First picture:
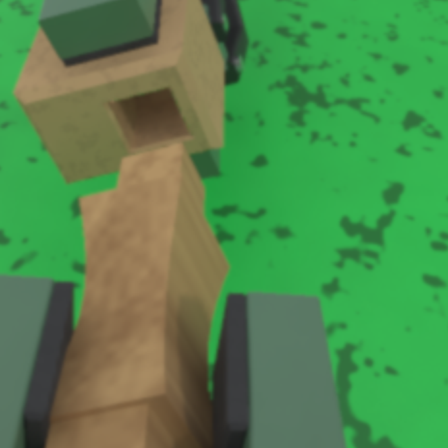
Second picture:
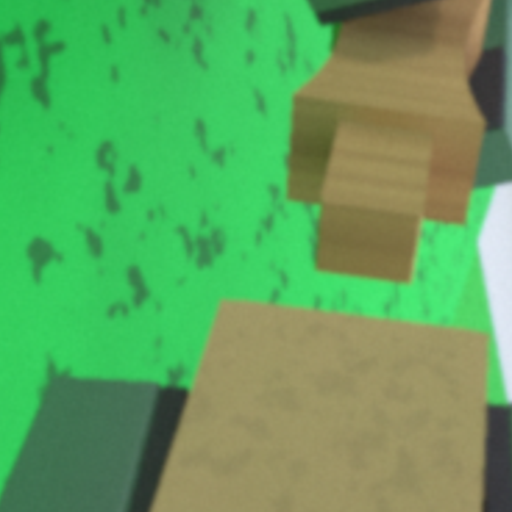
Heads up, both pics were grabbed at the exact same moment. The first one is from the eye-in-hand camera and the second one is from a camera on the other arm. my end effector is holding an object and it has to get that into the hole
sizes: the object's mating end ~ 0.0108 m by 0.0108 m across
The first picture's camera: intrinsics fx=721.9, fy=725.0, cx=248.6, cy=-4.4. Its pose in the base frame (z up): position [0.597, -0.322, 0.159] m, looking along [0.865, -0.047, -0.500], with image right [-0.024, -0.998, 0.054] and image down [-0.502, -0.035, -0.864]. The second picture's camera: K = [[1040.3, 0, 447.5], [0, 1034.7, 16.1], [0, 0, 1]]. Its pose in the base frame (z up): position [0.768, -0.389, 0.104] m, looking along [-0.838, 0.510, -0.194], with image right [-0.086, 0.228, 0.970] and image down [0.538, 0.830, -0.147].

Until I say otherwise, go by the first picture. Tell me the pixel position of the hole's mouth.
[149, 121]

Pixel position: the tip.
[164, 171]

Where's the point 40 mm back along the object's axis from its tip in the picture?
[139, 407]

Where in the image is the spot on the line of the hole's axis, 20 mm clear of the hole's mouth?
[137, 203]

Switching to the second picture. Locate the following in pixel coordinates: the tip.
[366, 244]

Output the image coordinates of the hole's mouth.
[347, 376]

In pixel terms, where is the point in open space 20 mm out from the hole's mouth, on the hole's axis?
[373, 231]

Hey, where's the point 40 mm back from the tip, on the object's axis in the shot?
[405, 37]

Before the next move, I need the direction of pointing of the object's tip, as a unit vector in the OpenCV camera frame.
[-0.07, 0.54, -0.84]

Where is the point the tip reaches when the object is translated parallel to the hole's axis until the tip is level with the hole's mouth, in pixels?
[347, 349]

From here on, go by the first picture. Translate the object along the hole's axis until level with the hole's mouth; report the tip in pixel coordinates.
[170, 117]

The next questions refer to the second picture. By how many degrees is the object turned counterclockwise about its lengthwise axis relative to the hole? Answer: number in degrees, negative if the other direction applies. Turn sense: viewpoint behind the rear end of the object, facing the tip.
1

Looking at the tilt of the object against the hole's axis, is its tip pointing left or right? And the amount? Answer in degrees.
0°

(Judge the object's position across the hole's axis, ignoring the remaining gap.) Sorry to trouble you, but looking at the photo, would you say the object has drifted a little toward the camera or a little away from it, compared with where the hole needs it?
toward

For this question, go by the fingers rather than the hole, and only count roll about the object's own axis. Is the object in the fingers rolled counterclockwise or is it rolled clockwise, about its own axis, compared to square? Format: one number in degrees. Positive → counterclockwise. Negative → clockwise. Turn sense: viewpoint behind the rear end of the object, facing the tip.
25
